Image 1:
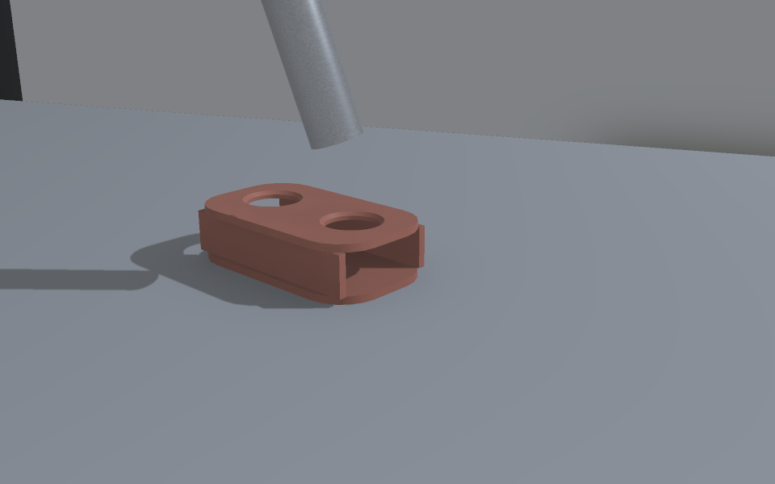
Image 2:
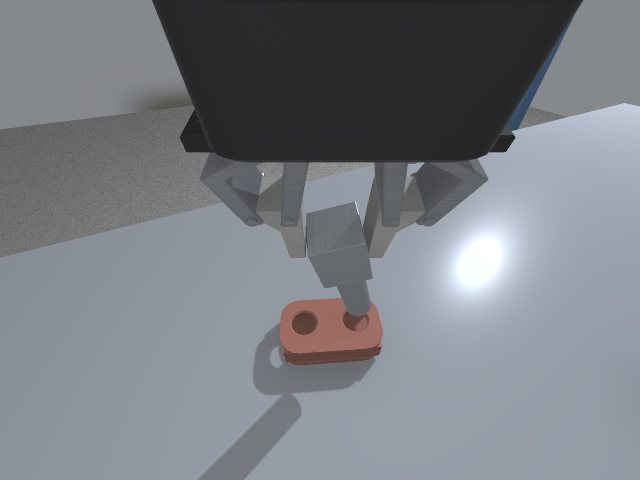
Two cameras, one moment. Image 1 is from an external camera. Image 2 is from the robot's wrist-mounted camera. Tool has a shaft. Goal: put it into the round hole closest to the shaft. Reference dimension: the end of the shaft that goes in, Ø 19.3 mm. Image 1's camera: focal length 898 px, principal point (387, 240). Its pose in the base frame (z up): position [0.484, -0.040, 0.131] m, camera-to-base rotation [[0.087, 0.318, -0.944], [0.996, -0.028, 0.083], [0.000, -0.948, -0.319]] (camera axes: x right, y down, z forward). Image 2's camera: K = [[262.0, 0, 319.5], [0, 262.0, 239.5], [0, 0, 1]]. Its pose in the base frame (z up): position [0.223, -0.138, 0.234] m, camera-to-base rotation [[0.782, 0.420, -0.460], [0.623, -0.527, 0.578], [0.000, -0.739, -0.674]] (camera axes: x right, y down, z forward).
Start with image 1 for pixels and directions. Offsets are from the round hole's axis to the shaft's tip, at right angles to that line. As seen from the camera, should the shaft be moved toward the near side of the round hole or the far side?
far
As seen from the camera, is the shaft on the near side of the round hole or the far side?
near
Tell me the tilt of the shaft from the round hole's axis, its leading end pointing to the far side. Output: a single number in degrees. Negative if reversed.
-3.9
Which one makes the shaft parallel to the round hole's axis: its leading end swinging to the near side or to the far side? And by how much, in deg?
Far side, 3.9 deg
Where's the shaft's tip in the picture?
(337, 140)
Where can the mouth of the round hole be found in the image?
(352, 220)
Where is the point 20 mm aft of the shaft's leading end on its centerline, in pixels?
(319, 84)
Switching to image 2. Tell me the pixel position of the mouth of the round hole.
(355, 319)
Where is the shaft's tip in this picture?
(358, 303)
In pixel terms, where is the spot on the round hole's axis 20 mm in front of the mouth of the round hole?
(357, 305)
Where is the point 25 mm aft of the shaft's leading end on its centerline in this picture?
(353, 289)
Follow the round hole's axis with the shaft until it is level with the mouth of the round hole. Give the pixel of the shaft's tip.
(354, 324)
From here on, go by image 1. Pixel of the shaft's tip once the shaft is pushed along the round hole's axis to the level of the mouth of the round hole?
(339, 222)
